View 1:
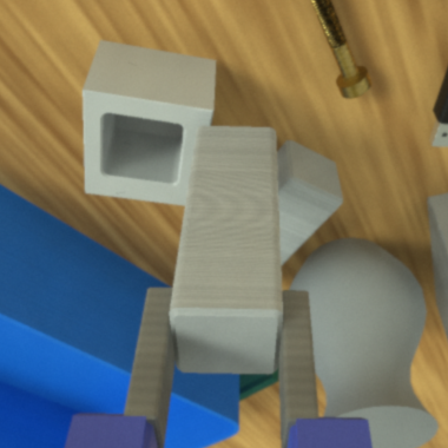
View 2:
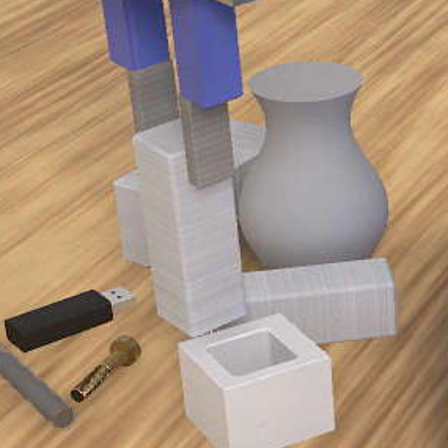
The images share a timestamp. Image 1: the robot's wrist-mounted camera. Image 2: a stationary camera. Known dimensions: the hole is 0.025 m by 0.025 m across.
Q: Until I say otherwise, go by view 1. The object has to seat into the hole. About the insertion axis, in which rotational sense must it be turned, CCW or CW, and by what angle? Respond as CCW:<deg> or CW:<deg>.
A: CW:10

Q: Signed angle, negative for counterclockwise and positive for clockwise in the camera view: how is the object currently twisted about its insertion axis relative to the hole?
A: -10°

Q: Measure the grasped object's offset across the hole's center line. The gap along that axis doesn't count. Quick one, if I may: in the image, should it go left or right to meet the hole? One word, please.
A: left

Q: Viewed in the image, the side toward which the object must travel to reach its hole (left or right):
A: Left

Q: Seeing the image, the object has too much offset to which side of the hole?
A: The right

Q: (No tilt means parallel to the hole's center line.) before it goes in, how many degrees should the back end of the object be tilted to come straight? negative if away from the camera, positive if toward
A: -2°

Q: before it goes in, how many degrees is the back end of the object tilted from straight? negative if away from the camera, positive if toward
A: +2°

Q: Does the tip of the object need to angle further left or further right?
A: Further left
